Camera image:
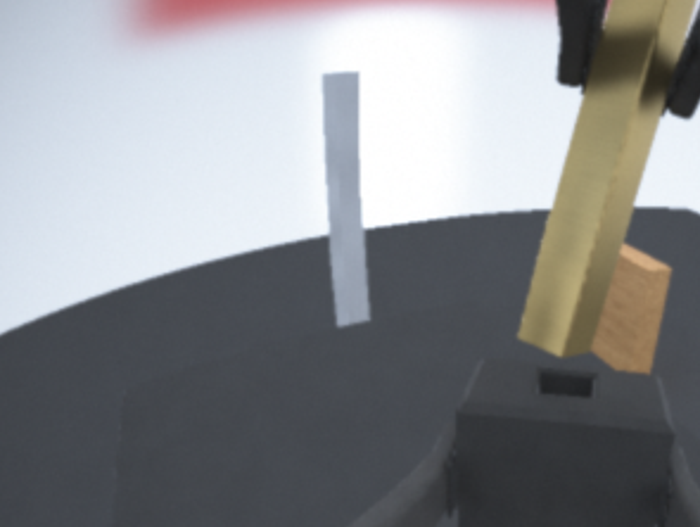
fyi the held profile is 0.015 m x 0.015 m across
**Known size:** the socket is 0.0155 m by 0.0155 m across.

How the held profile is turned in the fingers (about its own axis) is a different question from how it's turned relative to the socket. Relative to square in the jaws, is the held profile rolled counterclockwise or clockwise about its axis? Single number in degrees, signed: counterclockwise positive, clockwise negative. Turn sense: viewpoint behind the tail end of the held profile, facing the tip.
-29

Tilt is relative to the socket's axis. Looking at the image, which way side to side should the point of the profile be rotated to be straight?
Right

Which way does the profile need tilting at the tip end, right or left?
Right

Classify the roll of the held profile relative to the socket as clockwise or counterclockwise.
clockwise

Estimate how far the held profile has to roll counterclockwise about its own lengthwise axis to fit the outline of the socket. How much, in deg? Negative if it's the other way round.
31

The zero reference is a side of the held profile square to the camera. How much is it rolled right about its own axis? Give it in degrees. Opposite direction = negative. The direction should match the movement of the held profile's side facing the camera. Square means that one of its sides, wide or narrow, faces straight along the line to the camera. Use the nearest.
-29

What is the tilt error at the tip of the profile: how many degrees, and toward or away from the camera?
4° toward the camera

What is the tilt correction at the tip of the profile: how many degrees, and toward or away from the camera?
4° away from the camera

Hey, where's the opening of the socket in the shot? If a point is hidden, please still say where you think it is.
(566, 382)

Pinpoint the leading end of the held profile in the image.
(554, 344)

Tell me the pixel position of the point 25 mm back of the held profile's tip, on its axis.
(579, 255)

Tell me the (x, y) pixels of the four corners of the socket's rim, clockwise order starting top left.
(540, 369), (594, 374), (594, 396), (536, 391)

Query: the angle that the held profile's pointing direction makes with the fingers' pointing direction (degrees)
63

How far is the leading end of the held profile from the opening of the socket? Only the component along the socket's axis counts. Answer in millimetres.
11.2 mm

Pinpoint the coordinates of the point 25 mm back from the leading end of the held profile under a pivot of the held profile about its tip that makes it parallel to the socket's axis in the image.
(562, 253)

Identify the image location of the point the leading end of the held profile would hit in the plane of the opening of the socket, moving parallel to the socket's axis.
(551, 382)
